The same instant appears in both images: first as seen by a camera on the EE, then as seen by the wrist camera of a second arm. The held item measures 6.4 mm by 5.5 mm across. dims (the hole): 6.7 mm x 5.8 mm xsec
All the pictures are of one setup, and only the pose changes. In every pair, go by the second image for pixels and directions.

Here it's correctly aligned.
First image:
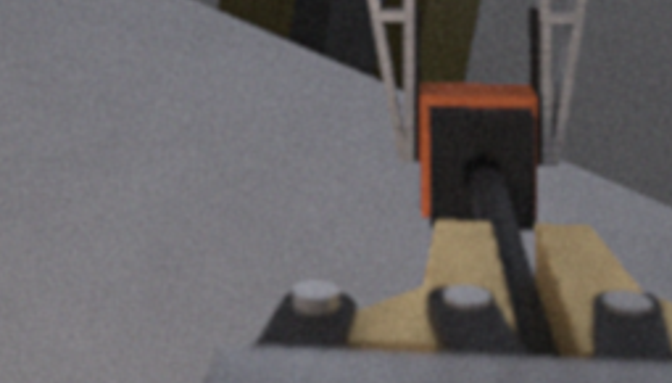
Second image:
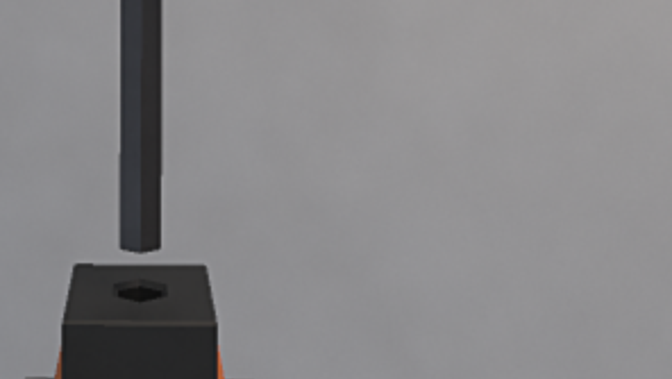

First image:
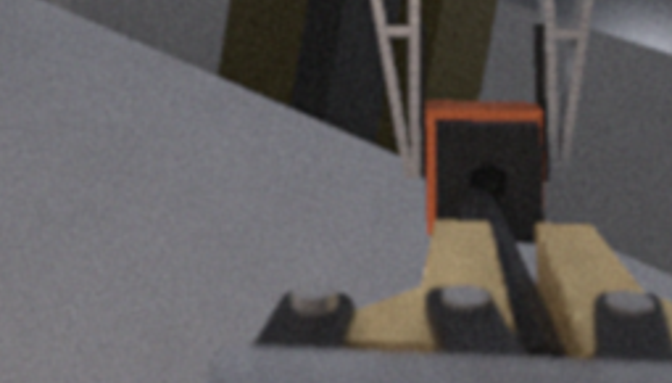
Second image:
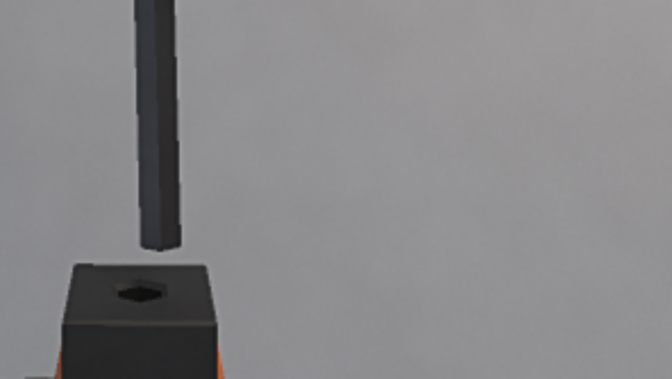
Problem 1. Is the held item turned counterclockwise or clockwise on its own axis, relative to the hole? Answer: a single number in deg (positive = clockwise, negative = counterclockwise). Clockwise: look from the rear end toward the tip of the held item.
0
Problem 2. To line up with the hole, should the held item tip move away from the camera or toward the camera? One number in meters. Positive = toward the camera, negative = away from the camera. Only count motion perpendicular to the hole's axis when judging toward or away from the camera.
0.0022
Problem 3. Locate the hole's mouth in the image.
[140, 290]
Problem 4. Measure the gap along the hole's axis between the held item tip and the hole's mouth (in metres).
0.0051 m

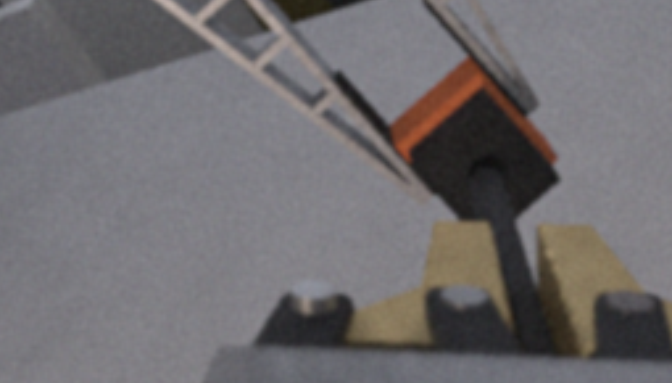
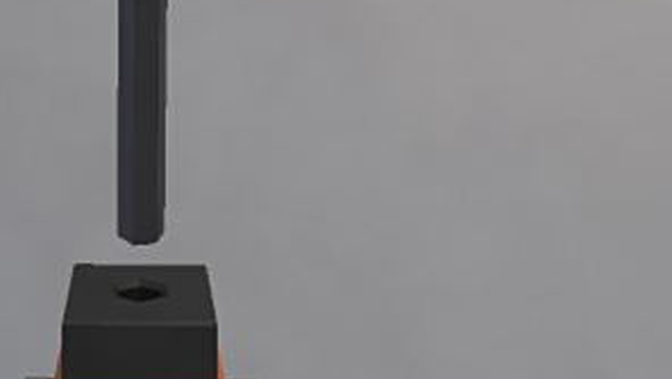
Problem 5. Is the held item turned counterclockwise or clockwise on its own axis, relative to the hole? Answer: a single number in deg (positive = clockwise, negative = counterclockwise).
19
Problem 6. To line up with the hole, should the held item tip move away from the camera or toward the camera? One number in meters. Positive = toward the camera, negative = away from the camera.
-0.0024
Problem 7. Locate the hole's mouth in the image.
[140, 290]
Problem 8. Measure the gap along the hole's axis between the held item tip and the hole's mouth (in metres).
0.0078 m

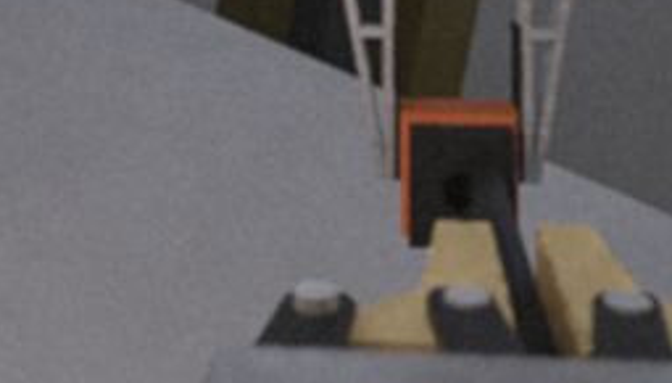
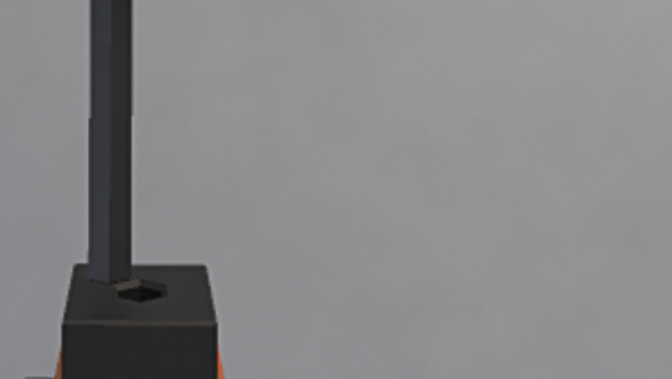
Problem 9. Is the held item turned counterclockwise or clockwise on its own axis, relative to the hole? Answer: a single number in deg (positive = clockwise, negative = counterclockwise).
0
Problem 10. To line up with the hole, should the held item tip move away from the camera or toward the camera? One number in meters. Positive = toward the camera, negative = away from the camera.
-0.0025
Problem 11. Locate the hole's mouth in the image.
[140, 290]
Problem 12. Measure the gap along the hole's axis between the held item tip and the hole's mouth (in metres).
0.0026 m

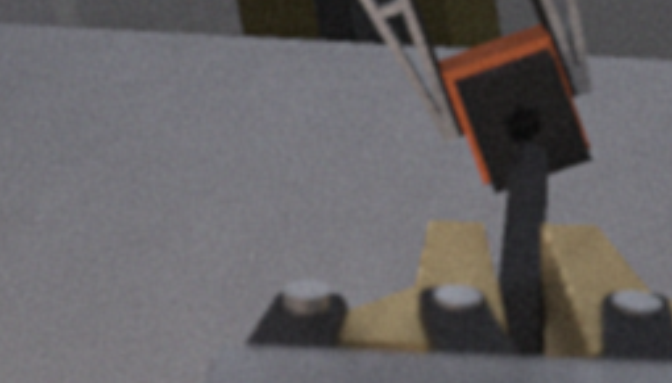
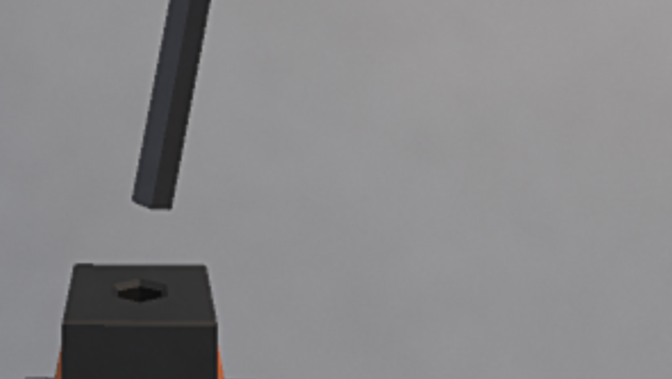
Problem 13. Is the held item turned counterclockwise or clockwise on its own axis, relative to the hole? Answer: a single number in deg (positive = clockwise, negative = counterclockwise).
4
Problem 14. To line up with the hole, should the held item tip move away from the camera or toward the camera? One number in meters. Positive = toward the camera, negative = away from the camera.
0.0020
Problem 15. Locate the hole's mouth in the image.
[140, 290]
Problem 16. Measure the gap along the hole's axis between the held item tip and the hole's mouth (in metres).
0.0106 m
